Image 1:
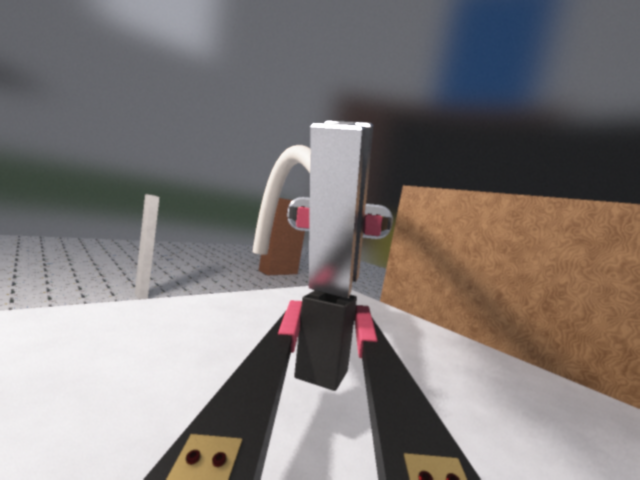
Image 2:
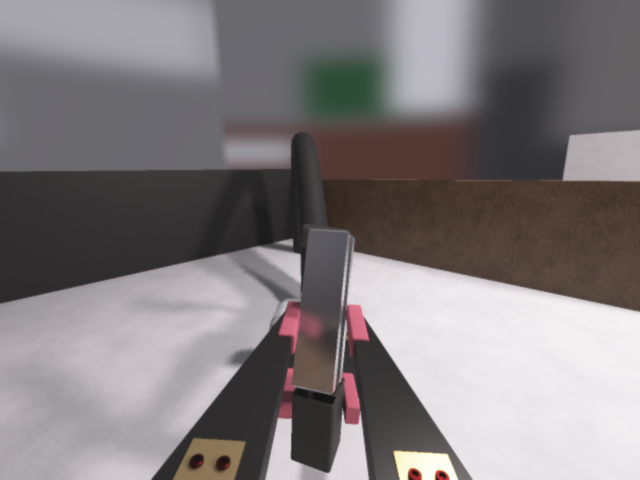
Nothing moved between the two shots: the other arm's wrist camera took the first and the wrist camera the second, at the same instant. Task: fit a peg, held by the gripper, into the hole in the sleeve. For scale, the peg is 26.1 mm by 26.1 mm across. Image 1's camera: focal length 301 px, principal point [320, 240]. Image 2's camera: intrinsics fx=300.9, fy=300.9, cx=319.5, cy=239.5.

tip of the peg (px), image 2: [317, 384]
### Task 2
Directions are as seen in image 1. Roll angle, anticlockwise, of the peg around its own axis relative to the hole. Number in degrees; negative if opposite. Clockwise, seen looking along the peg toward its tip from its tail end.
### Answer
1
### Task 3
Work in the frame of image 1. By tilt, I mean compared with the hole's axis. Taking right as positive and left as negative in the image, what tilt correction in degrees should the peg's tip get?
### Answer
-3°
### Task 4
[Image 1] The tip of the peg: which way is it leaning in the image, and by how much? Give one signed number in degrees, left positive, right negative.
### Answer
-3°
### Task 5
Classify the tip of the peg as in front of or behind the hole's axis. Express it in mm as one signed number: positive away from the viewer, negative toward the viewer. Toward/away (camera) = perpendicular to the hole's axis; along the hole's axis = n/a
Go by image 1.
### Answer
7
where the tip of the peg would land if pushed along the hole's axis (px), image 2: [316, 393]
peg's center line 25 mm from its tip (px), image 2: [321, 344]
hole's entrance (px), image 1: [330, 296]
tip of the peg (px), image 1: [334, 284]
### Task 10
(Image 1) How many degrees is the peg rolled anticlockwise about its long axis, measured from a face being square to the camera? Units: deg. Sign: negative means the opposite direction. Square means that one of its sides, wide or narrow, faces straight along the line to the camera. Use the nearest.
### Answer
-17
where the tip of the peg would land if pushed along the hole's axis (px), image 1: [333, 293]
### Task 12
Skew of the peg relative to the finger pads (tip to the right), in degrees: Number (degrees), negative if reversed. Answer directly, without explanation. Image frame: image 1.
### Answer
3
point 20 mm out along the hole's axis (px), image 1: [334, 265]
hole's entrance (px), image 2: [319, 385]
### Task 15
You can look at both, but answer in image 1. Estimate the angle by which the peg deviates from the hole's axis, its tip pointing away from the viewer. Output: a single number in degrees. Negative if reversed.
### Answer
20
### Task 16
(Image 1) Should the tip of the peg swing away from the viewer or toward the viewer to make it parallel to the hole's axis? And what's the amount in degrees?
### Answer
20° toward
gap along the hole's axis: 7 mm
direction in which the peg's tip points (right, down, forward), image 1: [-0.03, 0.90, 0.43]
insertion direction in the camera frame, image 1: [-0.11, 0.99, 0.09]
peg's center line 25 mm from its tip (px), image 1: [336, 250]
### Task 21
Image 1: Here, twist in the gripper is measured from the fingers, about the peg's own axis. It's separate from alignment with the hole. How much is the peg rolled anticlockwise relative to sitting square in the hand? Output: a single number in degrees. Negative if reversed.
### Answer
-15
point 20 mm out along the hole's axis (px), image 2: [321, 359]
